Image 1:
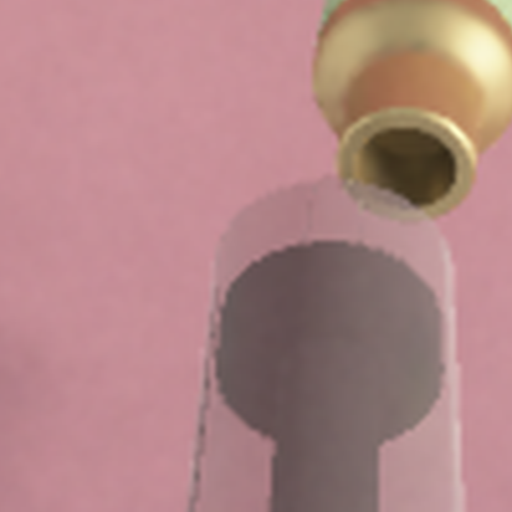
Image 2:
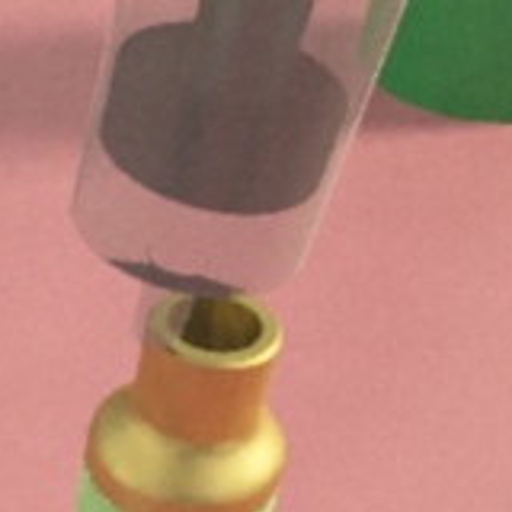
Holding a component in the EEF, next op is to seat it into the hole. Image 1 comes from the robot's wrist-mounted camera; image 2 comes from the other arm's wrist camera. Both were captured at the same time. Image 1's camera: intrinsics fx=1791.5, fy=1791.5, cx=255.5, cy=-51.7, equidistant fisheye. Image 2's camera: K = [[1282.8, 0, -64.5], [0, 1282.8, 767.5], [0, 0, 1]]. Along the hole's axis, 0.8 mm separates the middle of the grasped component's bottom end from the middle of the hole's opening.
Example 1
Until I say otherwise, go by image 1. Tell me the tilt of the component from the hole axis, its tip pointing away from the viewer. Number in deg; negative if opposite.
0
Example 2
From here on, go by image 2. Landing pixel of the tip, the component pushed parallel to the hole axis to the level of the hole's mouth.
(153, 341)
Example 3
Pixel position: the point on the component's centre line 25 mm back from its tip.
(235, 69)
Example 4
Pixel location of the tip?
(154, 335)
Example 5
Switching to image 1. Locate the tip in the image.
(335, 194)
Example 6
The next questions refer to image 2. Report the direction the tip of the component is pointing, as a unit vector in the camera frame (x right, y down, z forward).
[-0.12, 0.58, 0.80]
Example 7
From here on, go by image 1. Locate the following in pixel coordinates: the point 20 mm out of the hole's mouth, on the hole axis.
(387, 309)
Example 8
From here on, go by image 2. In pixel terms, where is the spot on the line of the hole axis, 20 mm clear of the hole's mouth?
(263, 119)
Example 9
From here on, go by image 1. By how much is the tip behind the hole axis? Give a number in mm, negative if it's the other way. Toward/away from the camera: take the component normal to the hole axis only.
3.7
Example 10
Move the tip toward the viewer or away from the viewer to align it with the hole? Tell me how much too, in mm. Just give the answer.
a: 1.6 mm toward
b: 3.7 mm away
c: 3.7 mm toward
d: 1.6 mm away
c
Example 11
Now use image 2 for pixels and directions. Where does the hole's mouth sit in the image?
(214, 323)
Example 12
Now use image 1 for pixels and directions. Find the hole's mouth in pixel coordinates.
(405, 168)
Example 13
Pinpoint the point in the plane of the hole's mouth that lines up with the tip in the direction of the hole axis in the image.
(336, 189)
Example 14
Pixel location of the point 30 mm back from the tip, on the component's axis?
(327, 422)
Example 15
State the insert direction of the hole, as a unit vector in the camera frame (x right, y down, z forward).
[0.14, -0.49, 0.86]
